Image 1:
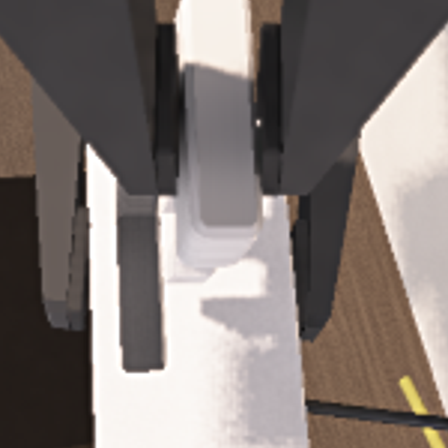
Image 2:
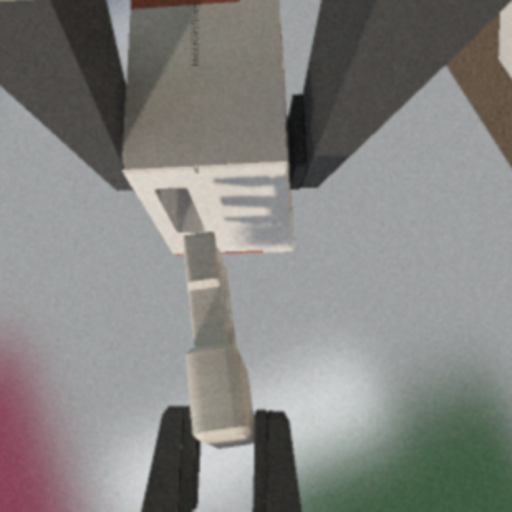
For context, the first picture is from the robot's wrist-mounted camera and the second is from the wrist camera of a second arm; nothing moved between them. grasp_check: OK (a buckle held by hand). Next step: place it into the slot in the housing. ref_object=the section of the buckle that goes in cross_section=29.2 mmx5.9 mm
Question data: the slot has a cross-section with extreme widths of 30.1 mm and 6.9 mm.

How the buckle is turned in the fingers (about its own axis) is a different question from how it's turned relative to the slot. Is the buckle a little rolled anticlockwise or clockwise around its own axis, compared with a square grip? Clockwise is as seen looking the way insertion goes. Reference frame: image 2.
anticlockwise

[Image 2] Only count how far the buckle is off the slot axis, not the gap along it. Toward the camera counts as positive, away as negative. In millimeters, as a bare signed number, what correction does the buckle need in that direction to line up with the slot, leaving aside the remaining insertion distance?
-8.6

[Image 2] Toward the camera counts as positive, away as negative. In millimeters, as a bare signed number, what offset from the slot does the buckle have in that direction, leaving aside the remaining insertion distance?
8.6

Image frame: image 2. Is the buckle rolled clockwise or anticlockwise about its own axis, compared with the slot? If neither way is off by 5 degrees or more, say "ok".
ok

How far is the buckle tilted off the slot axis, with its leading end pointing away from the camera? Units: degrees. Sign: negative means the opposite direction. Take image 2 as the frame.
1
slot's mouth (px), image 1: (140, 271)
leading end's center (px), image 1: (180, 195)
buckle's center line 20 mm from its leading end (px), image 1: (203, 147)
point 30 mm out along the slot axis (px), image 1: (141, 210)
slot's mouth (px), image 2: (181, 212)
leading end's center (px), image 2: (205, 252)
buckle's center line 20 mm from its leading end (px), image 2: (218, 356)
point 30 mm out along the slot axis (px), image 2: (180, 357)
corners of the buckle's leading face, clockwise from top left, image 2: (182, 235), (214, 230), (226, 268), (198, 272)
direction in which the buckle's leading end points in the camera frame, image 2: [-0.12, -0.88, 0.45]
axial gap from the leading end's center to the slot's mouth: 11.4 mm
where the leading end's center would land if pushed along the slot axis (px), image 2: (205, 198)
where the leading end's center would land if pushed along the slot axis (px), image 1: (178, 219)

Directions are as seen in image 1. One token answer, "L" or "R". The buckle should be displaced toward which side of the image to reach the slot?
L

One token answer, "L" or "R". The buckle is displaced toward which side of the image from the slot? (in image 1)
R
